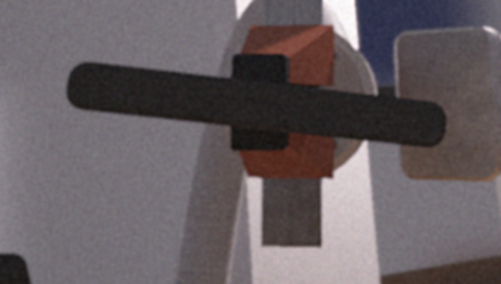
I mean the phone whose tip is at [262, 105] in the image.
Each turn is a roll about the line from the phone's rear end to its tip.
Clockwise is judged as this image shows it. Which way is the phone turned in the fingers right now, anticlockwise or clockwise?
clockwise
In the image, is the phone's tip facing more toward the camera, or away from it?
toward
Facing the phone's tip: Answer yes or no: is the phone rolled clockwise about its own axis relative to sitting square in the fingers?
yes
